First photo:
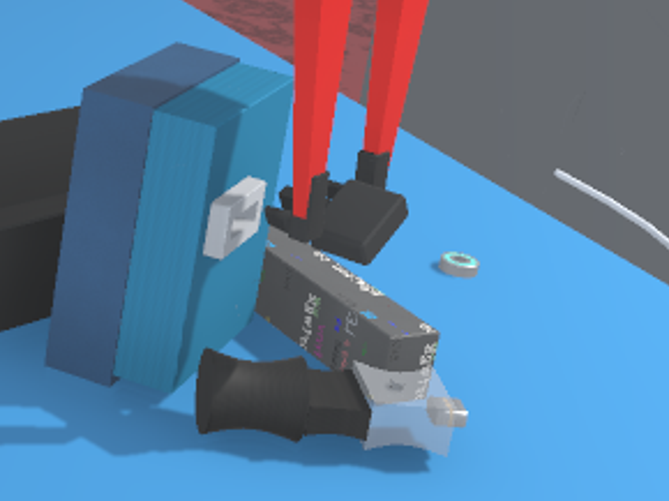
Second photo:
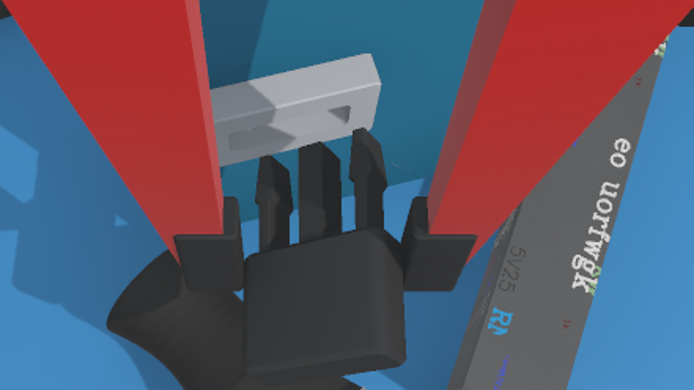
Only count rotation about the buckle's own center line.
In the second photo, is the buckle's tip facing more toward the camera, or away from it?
away
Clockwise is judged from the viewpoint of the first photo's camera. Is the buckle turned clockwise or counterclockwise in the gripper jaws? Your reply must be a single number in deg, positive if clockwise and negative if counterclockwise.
-30.0
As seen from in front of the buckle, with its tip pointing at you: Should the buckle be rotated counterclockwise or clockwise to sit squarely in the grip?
counterclockwise
